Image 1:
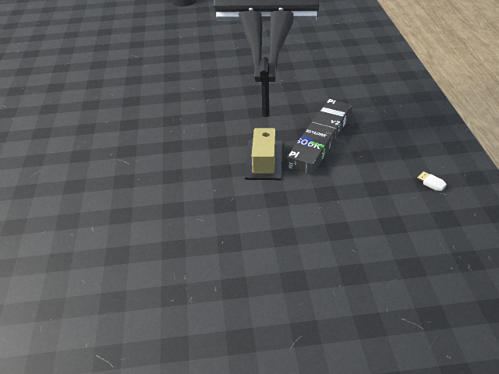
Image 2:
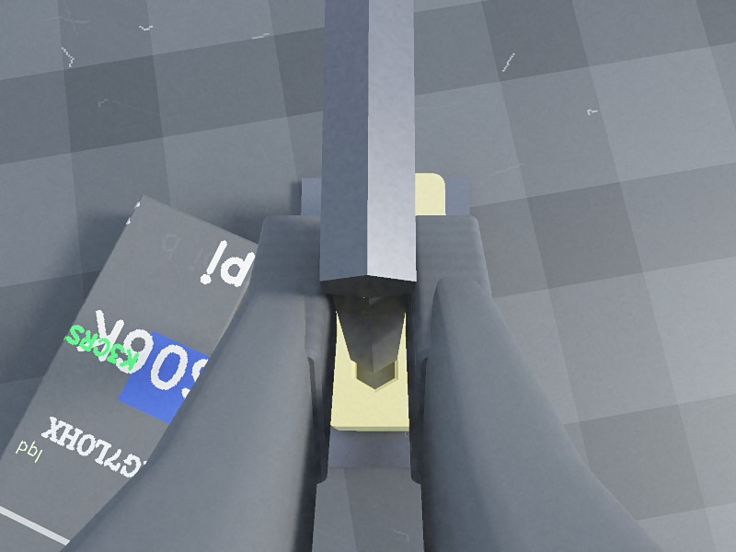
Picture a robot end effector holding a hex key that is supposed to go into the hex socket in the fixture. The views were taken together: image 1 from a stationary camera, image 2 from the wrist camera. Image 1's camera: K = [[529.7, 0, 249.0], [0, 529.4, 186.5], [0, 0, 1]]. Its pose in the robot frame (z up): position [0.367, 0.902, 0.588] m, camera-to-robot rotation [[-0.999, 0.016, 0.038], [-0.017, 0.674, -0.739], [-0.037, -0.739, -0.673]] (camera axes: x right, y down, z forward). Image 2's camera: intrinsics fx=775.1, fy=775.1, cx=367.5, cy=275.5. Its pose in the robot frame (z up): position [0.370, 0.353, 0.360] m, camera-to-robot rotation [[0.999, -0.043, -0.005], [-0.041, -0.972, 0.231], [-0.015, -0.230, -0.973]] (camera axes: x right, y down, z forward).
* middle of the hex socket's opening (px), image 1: [266, 134]
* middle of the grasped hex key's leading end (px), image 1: [265, 115]
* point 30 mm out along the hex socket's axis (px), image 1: [265, 114]
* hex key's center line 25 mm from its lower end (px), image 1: [265, 97]
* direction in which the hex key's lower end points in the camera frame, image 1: [0.04, 0.74, 0.67]
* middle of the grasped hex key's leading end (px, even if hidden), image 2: [373, 346]
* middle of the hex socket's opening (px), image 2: [374, 366]
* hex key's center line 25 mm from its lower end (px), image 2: [372, 322]
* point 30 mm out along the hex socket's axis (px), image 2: [373, 346]
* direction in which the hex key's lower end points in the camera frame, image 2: [0.01, 0.23, 0.97]
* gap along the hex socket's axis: 28.3 mm
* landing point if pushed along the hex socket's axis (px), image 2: [374, 365]
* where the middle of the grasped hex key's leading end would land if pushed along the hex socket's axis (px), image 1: [266, 134]
